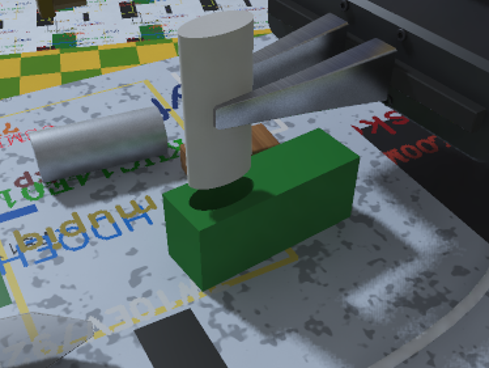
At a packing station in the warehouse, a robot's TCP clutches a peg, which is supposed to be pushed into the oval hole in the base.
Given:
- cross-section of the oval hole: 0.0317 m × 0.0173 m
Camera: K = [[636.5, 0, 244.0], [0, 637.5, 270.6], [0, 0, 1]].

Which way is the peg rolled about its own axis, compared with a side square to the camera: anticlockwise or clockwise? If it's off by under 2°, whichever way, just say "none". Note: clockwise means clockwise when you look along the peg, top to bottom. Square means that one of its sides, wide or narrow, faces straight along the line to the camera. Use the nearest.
anticlockwise

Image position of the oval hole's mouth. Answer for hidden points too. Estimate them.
(222, 192)

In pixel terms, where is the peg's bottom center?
(220, 173)

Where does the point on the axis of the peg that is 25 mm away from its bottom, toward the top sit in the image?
(218, 120)

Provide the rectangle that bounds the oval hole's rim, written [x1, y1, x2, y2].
[189, 176, 254, 210]

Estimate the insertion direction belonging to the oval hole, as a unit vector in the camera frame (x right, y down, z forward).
[-0.01, 0.70, 0.72]

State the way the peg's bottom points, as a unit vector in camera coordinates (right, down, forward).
[-0.01, 0.70, 0.72]

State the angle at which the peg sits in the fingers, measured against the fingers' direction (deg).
92

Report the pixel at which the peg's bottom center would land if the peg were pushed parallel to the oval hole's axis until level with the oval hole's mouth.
(220, 193)
